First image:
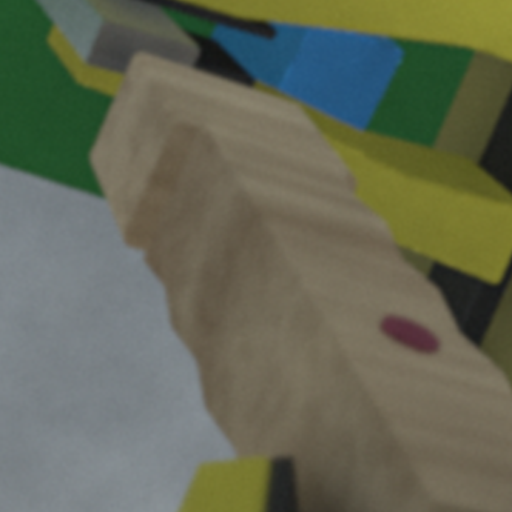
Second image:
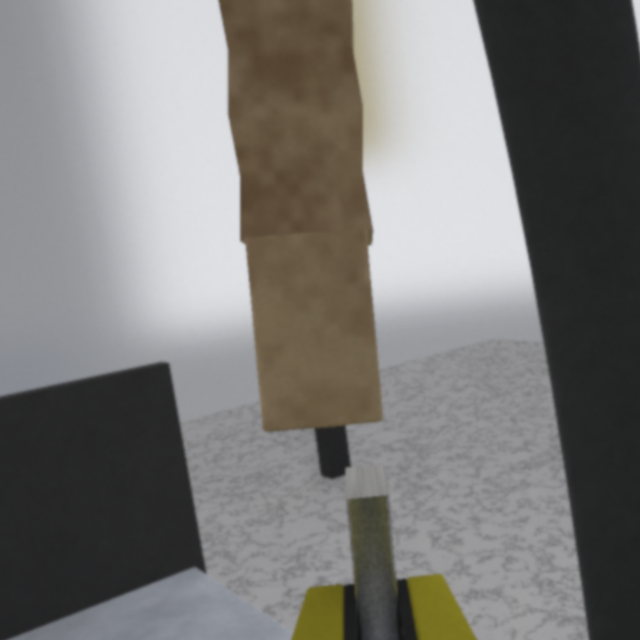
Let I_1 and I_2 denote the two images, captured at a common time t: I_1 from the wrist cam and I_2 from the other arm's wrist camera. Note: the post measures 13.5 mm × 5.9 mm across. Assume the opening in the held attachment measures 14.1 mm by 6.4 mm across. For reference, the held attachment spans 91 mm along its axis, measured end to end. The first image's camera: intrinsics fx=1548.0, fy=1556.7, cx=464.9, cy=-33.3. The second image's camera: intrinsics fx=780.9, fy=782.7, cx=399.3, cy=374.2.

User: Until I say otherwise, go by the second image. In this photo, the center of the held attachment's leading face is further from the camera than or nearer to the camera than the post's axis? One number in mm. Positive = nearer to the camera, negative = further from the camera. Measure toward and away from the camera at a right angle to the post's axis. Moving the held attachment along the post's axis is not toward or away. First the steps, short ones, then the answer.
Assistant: The second image: leading end at (327, 417), post at (366, 480)
The first image: leading end at (197, 132), post at (143, 55)
Let g be the gap along the axis, d the offset away from the second image's camera, and s the offset to the right in the second image
s ≈ -4.5 mm
In the second image it looks 8.8 mm out along the axis: 0.95 g + 0.32 d + 0.01 s = 8.8
In the first image it looks 11.1 mm out along the axis: 0.47 g - 0.75 d - 0.46 s = 11.1
Solving: g = 11.0 mm, d = -5.1 mm
Answer: 5.1
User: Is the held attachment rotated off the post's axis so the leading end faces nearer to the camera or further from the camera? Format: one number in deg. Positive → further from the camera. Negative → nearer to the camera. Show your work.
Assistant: If it were straight, the held attachment would be seen about 76° from end-on
It's seen about 84° from end-on
Its rear end leans 84 - 76 = 8° further from the camera, so its leading end points nearer to the camera
Answer: -8
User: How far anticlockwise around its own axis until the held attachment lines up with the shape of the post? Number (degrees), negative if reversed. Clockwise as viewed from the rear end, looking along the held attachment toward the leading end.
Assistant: 1
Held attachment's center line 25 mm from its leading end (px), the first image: (248, 218)
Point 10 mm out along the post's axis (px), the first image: (170, 86)
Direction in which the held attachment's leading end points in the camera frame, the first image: [-0.37, -0.27, 0.89]
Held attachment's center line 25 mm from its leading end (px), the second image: (310, 227)
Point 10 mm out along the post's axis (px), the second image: (360, 412)
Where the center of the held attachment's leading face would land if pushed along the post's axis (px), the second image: (335, 496)
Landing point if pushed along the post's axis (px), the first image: (167, 97)
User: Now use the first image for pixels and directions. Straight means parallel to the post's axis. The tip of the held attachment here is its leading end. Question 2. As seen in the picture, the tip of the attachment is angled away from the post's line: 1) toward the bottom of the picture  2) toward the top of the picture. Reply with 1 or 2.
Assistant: 1
